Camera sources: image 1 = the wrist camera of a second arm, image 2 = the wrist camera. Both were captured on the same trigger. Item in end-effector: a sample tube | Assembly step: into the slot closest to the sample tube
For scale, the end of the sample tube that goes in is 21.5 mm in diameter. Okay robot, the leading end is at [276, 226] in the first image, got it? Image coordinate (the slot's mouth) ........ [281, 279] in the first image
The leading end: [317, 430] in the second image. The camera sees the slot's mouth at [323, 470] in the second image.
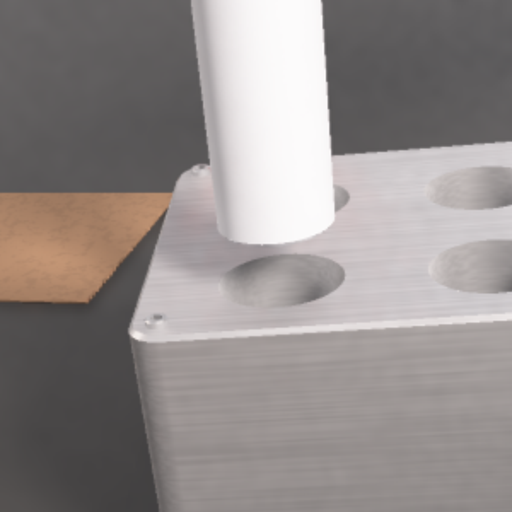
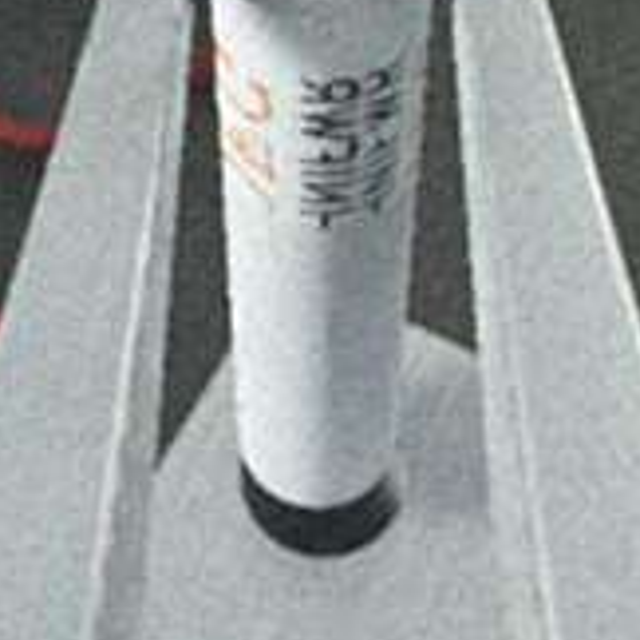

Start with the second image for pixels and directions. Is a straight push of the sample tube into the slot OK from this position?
Yes. It's lined up and straight, so push it straight in.
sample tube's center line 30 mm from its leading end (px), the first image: [260, 54]
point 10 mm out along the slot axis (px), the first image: [276, 228]
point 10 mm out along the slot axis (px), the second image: [323, 434]
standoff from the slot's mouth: 10.7 mm
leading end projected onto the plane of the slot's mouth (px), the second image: [318, 468]
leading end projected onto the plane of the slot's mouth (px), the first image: [281, 281]
